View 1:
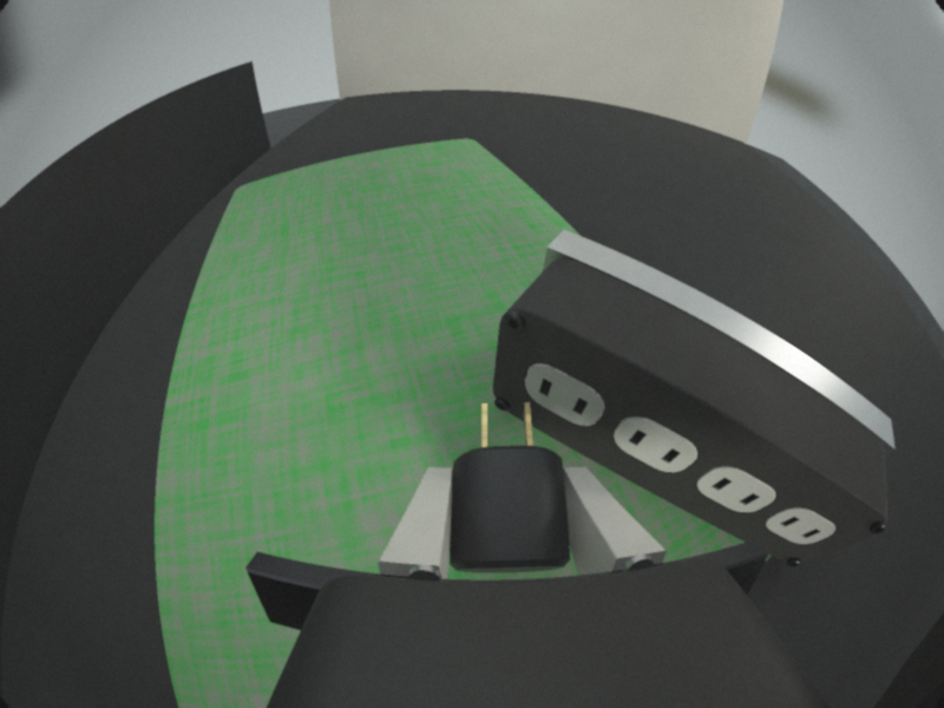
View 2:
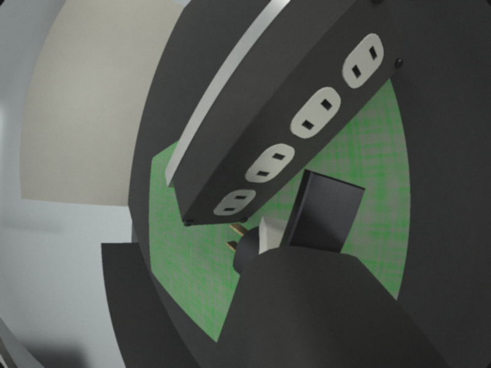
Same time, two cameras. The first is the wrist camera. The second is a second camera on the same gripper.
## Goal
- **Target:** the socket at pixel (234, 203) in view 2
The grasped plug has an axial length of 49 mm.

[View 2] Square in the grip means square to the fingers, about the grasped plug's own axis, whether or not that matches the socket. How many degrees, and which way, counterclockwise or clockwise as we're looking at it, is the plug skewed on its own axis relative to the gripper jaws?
4 degrees counterclockwise

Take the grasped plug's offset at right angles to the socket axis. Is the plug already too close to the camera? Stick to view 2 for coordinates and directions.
No

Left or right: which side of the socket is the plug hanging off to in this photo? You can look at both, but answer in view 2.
left

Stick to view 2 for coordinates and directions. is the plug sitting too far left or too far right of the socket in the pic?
too far left

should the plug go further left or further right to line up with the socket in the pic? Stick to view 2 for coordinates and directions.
further right

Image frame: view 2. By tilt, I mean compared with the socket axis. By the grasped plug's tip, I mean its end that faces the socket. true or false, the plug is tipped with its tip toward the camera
false

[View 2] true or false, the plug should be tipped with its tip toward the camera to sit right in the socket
true

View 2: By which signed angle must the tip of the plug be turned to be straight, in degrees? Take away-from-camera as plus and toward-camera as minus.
-26°

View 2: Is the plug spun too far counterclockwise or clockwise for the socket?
Counterclockwise

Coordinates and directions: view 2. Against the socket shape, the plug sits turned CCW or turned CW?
CCW

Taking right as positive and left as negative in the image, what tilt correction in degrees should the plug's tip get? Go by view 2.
23°

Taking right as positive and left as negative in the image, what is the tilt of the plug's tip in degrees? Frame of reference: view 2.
-23°

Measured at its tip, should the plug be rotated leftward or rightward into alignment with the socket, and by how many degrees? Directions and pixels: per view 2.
Rightward, 23°
